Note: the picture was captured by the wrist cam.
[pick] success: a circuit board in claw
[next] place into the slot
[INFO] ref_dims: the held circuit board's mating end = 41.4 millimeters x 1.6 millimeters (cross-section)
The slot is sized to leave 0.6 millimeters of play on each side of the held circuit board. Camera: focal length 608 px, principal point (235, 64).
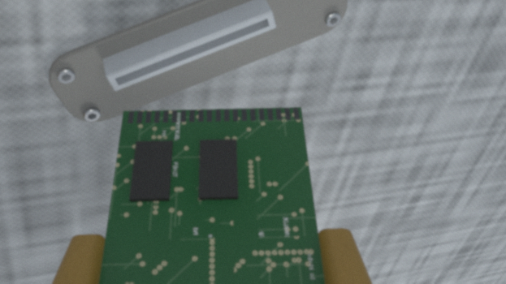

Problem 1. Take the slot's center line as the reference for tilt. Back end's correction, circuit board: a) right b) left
a
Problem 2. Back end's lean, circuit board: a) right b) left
b
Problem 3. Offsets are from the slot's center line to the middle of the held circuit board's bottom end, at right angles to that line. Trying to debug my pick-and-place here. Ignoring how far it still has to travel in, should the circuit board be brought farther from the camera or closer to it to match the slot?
Farther
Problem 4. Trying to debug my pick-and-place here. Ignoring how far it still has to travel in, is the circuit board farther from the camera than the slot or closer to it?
Closer
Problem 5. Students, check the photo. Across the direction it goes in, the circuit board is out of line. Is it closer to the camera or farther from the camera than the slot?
Closer
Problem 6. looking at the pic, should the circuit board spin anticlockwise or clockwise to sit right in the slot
anticlockwise
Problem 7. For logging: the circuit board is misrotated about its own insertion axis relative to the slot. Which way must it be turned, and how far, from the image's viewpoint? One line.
counterclockwise 13.7 degrees
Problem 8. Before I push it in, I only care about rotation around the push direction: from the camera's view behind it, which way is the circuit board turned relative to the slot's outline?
Clockwise
